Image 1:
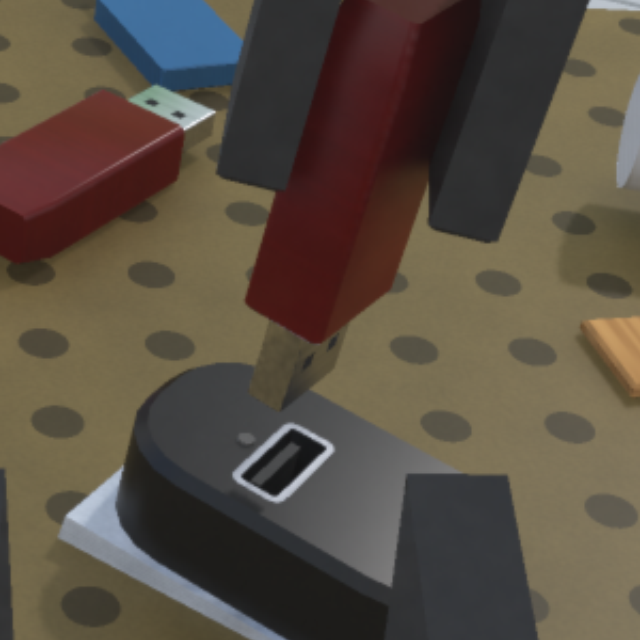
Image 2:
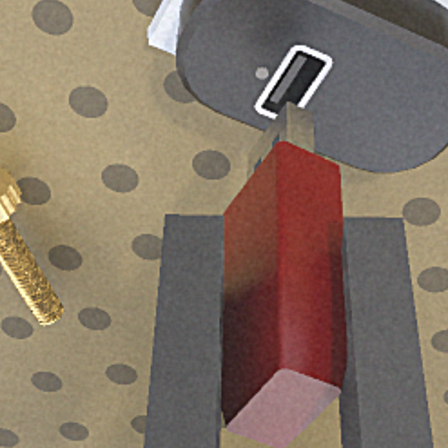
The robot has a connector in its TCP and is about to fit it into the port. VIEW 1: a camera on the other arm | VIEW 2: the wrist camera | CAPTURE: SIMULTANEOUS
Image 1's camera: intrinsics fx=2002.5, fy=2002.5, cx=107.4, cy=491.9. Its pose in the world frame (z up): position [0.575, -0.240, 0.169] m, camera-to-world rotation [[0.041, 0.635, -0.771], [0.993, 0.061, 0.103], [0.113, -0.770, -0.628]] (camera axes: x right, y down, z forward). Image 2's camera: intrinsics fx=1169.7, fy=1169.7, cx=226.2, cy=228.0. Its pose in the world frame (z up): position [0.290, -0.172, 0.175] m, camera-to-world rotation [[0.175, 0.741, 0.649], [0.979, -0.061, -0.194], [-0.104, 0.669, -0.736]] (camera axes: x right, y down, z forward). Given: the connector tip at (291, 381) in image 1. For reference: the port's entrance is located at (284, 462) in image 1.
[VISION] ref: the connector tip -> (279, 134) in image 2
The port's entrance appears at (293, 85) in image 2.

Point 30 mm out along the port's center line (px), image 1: (349, 254)
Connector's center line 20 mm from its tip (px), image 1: (336, 238)
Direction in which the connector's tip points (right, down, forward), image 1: [-0.18, 0.73, 0.66]
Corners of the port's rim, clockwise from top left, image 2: (297, 48), (327, 61), (288, 119), (259, 107)
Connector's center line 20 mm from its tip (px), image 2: (280, 229)
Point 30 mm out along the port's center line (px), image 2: (294, 219)
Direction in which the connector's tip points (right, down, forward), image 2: [0.03, -0.70, 0.71]
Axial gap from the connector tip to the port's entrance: 11.7 mm
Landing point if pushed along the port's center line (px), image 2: (280, 85)
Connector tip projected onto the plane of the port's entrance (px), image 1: (267, 459)
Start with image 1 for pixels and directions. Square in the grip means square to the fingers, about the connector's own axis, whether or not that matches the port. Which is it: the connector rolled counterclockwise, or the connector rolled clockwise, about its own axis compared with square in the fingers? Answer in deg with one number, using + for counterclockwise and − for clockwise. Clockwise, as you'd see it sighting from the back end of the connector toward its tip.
-29
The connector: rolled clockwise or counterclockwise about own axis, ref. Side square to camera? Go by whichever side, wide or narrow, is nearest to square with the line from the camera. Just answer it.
Clockwise
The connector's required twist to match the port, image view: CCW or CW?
CCW
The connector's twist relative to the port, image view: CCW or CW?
CW
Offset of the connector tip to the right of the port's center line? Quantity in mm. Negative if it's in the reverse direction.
-2.0
